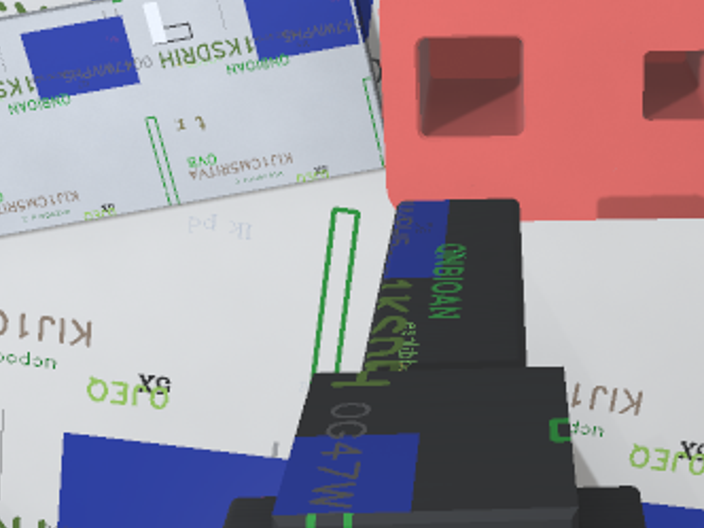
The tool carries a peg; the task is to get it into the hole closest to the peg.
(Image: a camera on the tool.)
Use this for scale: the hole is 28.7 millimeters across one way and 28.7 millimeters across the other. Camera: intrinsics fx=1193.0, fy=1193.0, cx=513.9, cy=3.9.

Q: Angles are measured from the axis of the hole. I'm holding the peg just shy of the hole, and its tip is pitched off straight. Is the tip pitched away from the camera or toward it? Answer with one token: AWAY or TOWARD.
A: AWAY

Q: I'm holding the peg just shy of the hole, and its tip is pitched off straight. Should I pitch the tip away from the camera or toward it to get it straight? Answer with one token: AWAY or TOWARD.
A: TOWARD

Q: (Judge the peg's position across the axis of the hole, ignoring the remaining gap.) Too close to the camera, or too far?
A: Too far.

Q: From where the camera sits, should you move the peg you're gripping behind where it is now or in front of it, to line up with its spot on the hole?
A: In front
